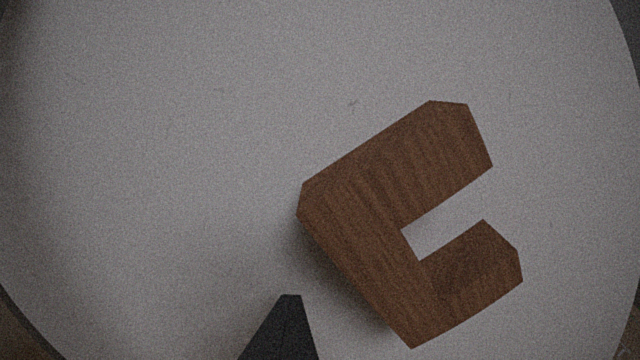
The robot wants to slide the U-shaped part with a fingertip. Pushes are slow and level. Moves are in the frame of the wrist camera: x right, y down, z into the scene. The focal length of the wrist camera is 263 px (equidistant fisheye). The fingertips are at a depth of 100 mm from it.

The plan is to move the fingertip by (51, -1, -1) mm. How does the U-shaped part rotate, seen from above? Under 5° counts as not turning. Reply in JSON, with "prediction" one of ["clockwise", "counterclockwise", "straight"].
{"prediction": "counterclockwise"}
